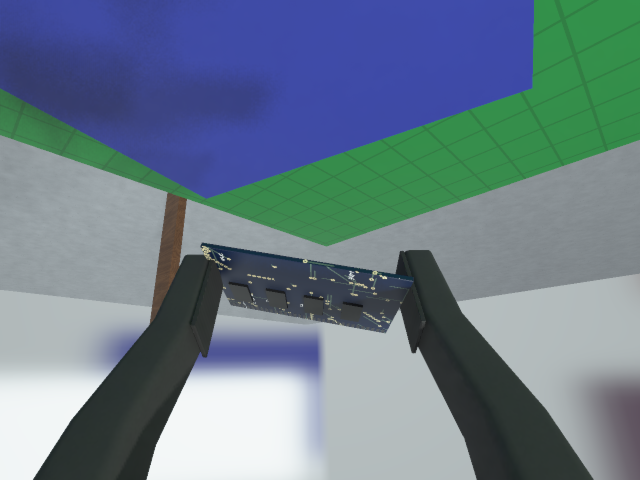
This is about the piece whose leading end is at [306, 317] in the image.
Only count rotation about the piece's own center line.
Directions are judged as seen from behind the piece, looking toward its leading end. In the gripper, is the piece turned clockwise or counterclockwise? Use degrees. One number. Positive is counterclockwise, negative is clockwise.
-12

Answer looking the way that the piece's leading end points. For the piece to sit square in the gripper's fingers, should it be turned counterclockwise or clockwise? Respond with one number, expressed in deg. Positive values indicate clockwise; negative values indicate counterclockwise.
-12
